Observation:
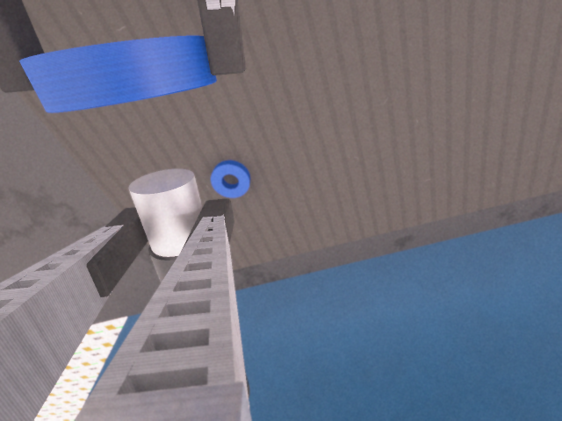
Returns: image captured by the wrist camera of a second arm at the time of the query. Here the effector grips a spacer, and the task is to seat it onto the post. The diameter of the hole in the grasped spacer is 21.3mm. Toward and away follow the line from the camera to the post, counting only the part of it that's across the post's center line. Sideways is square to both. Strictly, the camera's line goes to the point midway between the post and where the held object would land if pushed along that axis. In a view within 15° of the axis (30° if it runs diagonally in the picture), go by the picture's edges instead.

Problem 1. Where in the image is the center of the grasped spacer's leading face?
(139, 94)
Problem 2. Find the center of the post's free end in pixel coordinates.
(162, 180)
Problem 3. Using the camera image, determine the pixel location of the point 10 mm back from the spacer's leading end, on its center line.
(125, 57)
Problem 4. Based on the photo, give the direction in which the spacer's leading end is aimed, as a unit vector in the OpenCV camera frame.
[0.14, 0.86, 0.48]
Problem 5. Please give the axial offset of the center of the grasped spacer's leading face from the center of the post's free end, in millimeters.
26
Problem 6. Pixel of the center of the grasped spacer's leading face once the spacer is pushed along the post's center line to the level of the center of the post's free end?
(163, 173)
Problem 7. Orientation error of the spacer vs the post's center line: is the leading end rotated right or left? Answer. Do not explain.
Right
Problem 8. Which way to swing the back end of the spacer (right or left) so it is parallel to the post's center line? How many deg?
3 deg right
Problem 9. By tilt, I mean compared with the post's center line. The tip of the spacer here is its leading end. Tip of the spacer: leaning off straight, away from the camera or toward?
Toward
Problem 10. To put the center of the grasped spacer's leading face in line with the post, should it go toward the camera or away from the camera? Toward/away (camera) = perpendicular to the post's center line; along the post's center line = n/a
Toward
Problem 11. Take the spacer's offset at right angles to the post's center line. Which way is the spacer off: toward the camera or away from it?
Away from the camera, 6 mm.
